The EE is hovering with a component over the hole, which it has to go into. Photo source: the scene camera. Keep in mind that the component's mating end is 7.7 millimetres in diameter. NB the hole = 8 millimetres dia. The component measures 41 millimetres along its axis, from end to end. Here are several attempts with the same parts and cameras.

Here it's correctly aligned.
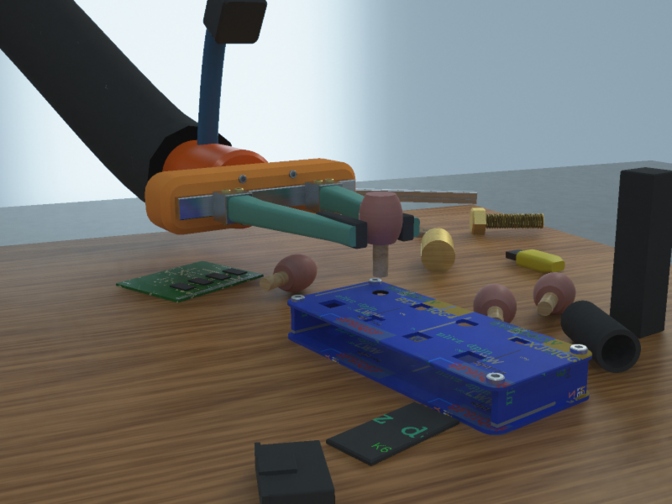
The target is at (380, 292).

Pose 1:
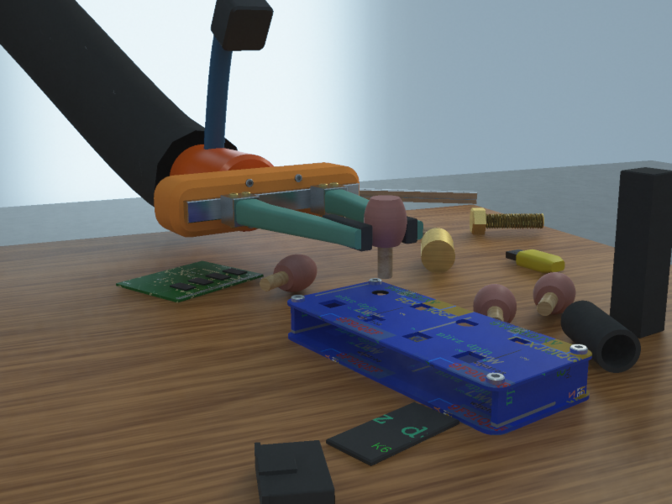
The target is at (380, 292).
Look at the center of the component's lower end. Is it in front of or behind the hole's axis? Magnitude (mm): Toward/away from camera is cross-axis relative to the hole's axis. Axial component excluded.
11 mm behind
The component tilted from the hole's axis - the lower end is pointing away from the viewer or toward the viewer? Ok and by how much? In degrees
0.6 degrees away
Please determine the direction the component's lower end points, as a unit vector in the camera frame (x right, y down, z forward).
[0.01, 0.97, 0.25]
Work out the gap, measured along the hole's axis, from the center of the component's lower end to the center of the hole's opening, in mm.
5

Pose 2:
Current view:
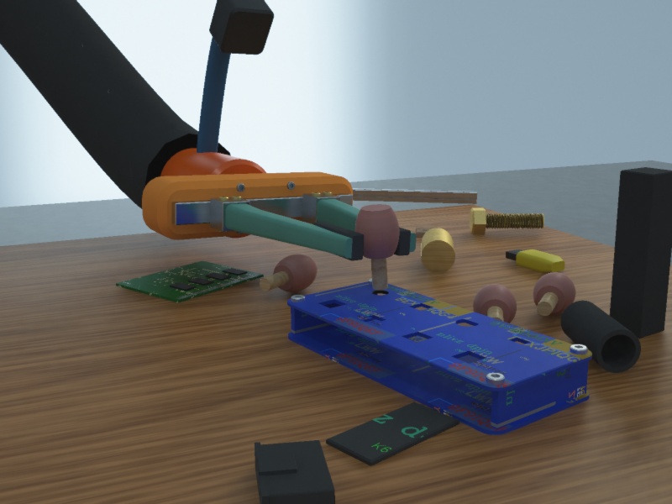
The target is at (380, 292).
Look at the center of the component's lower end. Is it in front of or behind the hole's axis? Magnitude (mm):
0 mm
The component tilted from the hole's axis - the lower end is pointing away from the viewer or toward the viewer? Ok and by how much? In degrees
2.2 degrees away
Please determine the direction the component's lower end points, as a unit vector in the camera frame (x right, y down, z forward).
[0.07, 0.96, 0.27]
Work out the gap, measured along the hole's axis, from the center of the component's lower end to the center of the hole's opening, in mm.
2

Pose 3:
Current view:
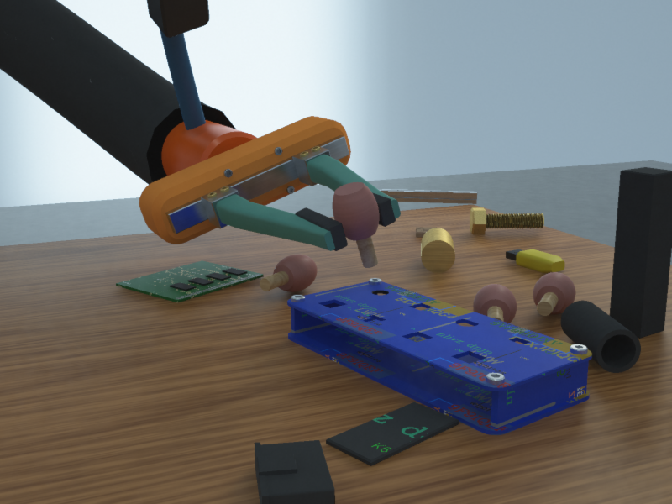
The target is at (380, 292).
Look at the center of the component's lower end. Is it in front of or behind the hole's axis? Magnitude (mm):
3 mm in front
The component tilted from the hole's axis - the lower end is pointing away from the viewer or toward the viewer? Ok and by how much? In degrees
12.0 degrees away
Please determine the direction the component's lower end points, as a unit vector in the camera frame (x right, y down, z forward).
[0.26, 0.87, 0.41]
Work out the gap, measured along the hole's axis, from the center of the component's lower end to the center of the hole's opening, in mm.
15

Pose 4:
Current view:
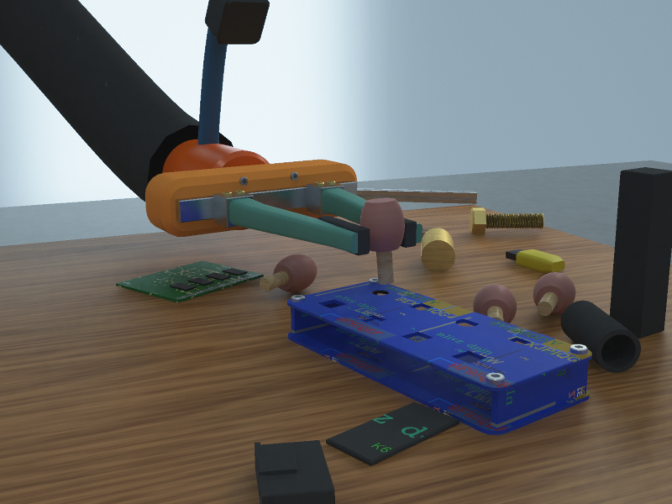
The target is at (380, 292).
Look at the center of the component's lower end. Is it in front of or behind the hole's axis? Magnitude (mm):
4 mm in front
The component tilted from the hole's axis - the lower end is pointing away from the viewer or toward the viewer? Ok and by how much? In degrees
1.7 degrees toward
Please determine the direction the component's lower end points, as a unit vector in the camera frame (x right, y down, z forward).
[0.08, 0.98, 0.20]
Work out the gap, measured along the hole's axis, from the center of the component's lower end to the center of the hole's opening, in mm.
6

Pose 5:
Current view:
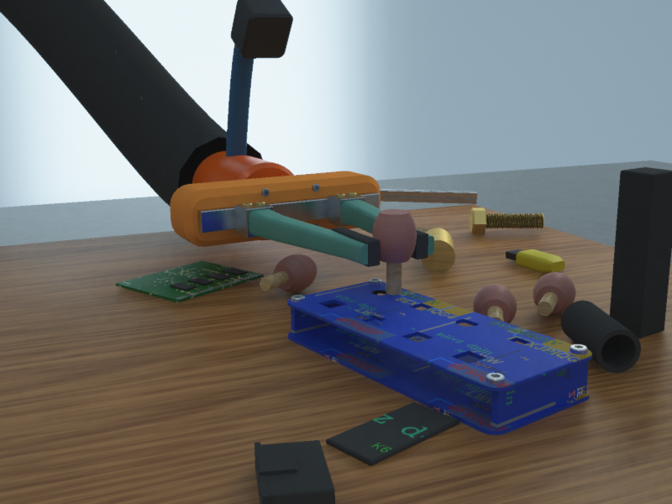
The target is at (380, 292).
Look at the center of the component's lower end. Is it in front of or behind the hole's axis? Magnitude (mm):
1 mm in front
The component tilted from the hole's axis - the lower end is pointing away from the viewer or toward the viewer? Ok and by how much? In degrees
0.0 degrees
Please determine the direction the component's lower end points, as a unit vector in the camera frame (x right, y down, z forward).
[0.01, 0.97, 0.24]
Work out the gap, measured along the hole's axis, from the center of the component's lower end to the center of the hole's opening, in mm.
0

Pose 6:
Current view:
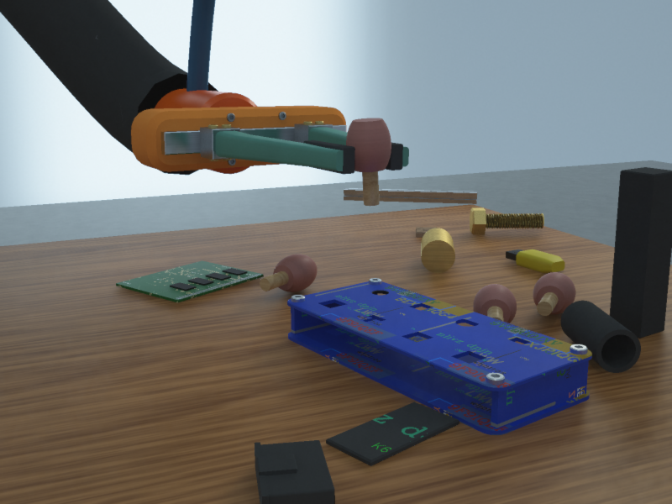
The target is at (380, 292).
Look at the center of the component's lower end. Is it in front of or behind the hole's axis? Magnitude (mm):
1 mm behind
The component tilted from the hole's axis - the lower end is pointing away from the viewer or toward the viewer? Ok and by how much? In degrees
1.9 degrees away
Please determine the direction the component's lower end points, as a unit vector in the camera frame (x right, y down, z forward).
[0.06, 0.96, 0.27]
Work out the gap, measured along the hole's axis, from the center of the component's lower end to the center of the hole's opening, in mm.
44

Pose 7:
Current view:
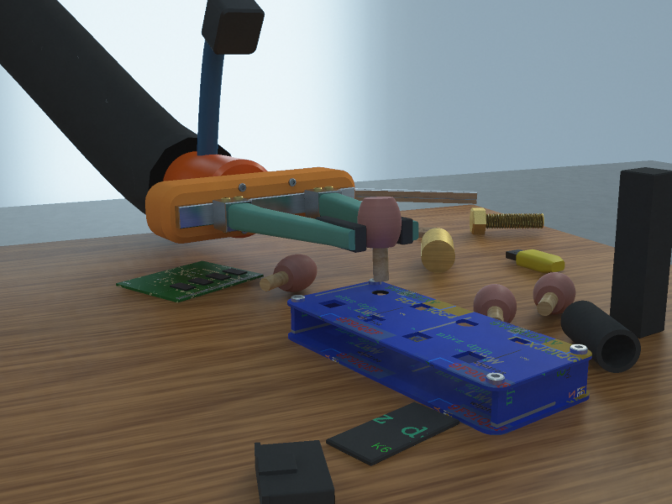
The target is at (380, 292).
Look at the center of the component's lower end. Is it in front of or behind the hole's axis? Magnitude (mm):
1 mm in front
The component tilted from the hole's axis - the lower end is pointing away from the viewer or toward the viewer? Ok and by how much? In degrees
5.4 degrees toward
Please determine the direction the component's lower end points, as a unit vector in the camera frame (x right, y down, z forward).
[0.04, 0.99, 0.14]
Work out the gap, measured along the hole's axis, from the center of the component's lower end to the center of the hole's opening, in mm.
7
